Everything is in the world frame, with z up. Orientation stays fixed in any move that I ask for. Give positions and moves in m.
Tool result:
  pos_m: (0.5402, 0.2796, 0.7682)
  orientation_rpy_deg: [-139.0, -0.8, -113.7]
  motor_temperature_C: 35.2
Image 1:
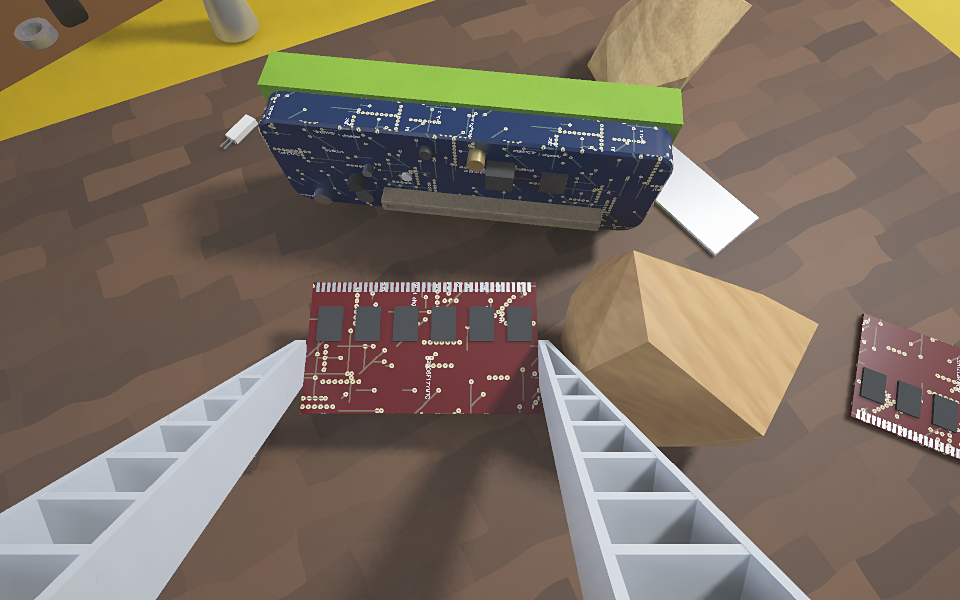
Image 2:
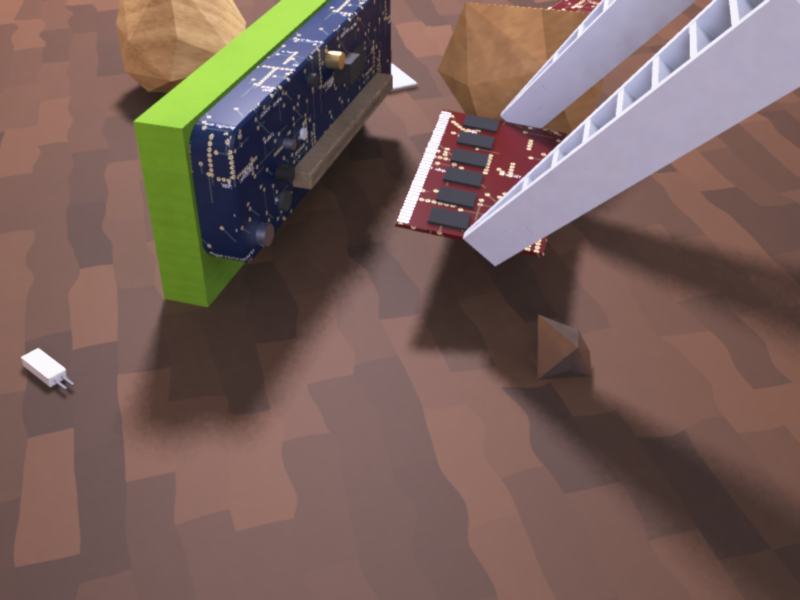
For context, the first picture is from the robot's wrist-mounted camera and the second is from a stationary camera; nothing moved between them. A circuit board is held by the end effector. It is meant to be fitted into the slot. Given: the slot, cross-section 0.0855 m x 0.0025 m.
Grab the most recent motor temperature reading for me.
35.2 C
